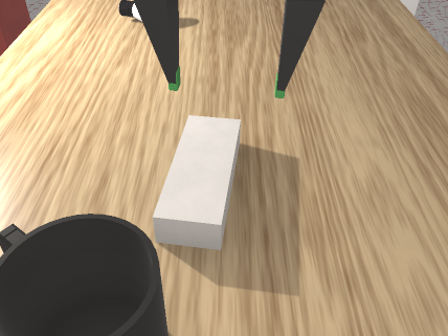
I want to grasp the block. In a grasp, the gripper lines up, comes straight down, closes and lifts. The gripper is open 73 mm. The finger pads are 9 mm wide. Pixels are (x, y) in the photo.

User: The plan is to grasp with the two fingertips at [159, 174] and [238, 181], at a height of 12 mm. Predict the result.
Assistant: It's held firmly, and lifts cleanly.
